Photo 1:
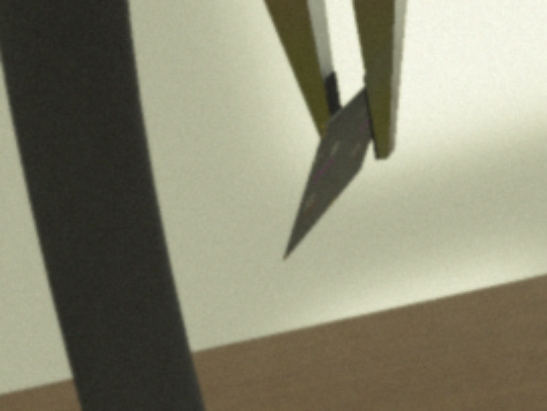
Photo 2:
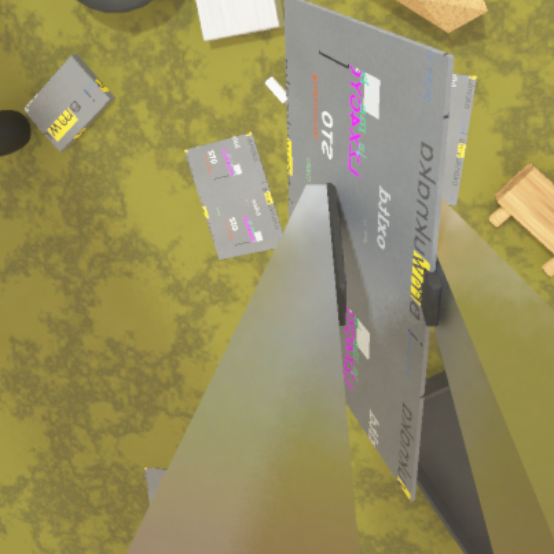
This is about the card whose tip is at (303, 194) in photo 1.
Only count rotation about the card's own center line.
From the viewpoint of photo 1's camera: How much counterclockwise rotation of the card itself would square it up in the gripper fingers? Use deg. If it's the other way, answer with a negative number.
25
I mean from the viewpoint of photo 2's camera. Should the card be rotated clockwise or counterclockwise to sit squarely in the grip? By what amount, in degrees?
25° clockwise
